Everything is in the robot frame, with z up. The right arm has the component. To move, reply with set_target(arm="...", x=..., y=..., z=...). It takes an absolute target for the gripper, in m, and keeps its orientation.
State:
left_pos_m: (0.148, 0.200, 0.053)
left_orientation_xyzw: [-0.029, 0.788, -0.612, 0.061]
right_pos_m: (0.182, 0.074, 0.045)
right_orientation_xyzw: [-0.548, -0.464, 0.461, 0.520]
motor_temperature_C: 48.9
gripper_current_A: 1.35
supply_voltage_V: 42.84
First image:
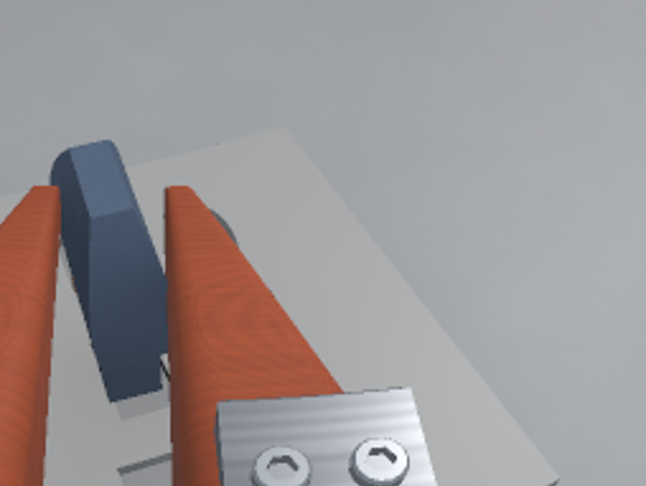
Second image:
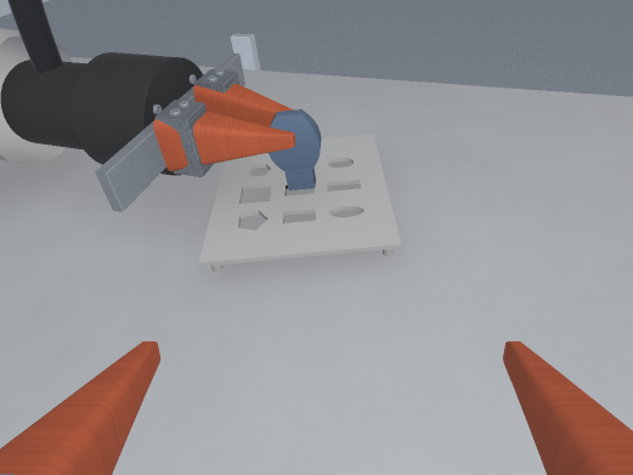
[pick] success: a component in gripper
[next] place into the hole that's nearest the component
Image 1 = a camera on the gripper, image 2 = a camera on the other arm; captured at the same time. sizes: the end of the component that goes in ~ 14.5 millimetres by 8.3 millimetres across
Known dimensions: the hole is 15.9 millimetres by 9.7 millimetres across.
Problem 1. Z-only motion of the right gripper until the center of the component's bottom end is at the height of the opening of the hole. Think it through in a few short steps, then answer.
Now at (0.182, 0.074, 0.045)
Move by (0.000, 0.000, -0.002)
x: 0.182 + 0.000 = 0.182
y: 0.074 + 0.000 = 0.074
z: 0.045 - 0.002 = 0.043
Answer: set_target(arm="right", x=0.182, y=0.074, z=0.043)
